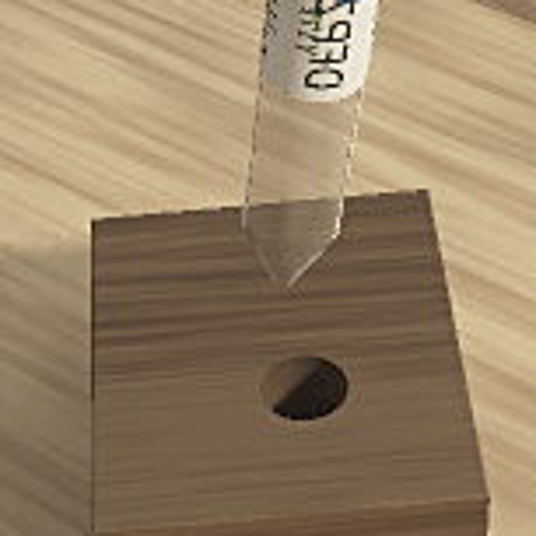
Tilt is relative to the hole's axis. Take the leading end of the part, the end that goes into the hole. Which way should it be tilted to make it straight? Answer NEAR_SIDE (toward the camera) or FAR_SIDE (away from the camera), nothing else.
NEAR_SIDE

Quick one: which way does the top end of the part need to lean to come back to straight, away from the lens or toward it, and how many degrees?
Away from the lens, 6.8°

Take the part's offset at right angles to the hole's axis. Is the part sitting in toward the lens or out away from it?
in

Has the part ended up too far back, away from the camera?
No

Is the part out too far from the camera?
No

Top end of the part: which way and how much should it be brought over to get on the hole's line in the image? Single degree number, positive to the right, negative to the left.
-7.8°

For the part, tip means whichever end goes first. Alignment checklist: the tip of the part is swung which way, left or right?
left

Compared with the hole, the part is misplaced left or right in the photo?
Left

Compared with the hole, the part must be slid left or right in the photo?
Right
